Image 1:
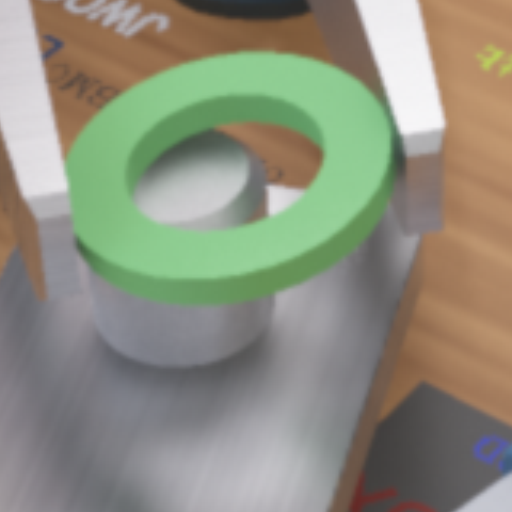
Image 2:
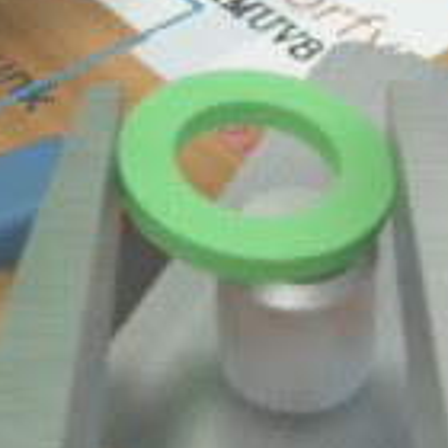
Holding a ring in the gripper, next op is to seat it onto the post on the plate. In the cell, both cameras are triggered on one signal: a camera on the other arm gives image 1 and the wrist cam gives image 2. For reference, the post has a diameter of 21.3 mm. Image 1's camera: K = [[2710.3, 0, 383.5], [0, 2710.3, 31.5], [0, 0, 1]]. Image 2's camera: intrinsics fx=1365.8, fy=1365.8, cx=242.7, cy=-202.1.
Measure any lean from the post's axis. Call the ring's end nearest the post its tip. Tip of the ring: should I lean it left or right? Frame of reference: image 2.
Right.

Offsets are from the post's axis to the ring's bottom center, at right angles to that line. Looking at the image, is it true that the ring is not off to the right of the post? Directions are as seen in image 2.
Yes

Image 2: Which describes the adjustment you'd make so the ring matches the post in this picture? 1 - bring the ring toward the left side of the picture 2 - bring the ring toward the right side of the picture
2

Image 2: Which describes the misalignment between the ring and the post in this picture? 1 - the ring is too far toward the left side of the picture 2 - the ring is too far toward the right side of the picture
1

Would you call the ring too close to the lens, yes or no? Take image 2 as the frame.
No
